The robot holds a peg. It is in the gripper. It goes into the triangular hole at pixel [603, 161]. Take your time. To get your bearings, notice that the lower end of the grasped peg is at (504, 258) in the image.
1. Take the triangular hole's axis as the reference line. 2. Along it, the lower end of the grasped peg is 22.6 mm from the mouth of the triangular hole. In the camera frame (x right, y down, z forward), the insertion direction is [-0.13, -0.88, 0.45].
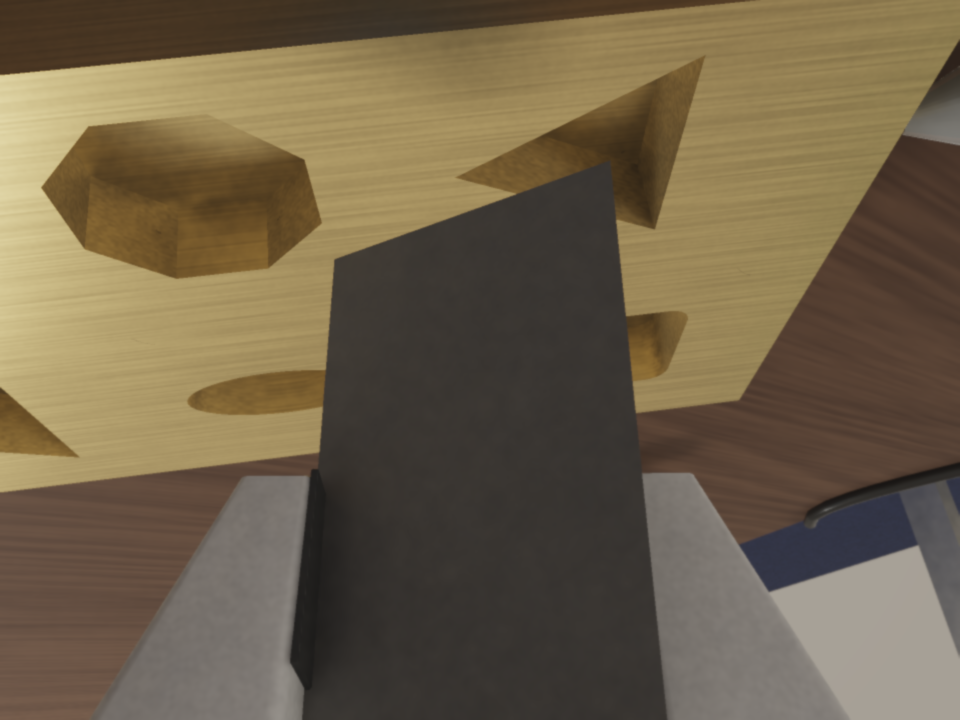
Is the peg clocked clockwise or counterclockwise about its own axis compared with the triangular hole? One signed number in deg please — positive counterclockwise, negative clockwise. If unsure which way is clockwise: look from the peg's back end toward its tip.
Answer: -0.9
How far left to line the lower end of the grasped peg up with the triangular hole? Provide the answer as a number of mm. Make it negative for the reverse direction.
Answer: -16
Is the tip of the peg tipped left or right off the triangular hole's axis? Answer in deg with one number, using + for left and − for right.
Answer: -6.6
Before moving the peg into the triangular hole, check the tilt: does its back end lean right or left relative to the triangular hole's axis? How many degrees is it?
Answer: Left, 6.6°
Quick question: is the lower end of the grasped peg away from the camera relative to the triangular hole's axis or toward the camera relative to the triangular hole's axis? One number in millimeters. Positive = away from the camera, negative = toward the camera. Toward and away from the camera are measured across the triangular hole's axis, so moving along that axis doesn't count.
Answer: -15
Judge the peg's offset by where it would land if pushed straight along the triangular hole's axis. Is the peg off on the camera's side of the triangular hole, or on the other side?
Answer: the camera's side
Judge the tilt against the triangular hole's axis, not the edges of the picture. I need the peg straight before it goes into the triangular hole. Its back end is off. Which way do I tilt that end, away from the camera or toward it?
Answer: Away from the camera.
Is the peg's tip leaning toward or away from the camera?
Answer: It's leaning away from the camera.
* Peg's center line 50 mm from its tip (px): (516, 677)
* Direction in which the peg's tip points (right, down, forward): [-0.01, -0.89, 0.46]
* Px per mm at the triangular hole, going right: 6.8
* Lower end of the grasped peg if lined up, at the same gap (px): (635, 289)
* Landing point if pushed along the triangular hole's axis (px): (481, 121)
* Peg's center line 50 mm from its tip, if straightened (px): (576, 673)
